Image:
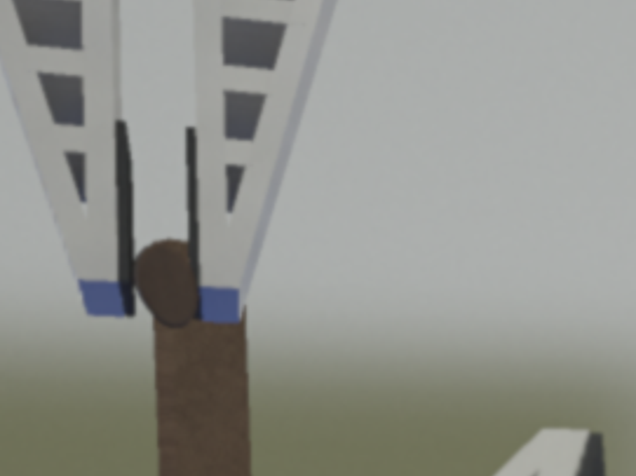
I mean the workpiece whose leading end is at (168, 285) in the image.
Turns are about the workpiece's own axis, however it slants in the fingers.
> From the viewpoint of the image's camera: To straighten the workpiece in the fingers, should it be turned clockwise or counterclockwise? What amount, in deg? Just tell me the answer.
clockwise, 11 degrees
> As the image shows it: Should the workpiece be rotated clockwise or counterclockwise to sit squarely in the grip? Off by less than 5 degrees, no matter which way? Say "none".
clockwise
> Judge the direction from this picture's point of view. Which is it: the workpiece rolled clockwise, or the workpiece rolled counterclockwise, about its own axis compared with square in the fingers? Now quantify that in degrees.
counterclockwise, 11 degrees
